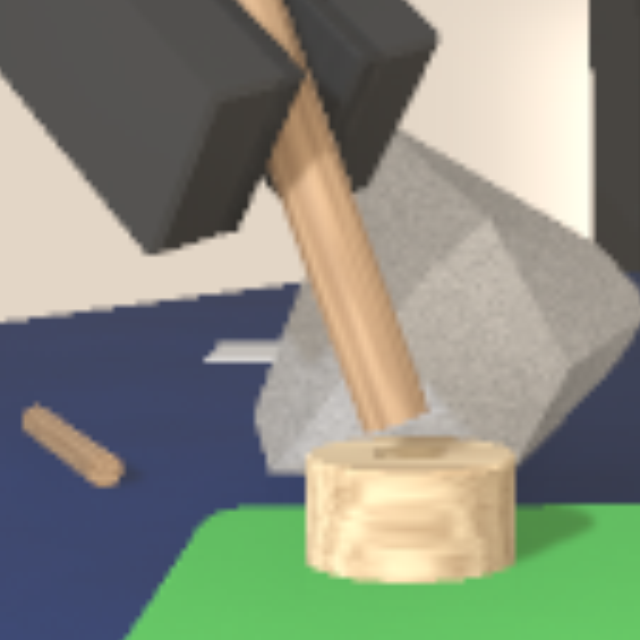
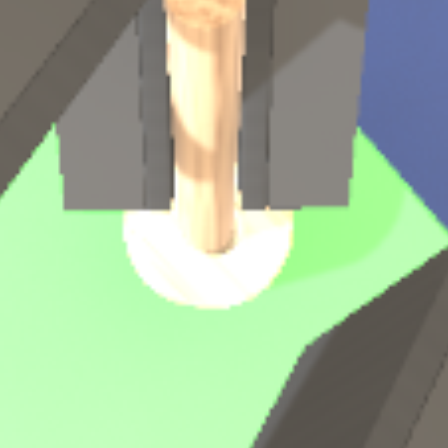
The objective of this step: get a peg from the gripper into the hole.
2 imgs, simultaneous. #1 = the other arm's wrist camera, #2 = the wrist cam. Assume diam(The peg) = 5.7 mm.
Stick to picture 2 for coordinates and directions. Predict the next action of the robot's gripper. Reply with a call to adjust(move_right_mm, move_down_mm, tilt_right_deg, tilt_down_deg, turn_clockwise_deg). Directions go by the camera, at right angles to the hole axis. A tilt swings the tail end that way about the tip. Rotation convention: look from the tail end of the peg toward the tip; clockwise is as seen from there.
adjust(1.6, -0.1, 11, 16, 0)
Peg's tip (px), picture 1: [396, 421]
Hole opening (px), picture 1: [410, 453]
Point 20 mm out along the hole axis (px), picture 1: [409, 208]
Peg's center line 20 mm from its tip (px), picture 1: [313, 188]
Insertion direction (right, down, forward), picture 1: [0.02, 1.00, 0.04]
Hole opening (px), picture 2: [216, 225]
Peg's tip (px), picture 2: [206, 225]
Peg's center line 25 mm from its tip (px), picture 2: [205, 140]
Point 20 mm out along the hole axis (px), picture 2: [259, 220]
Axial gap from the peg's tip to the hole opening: 2.8 mm
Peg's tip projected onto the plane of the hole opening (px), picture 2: [201, 226]
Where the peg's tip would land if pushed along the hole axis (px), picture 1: [396, 455]
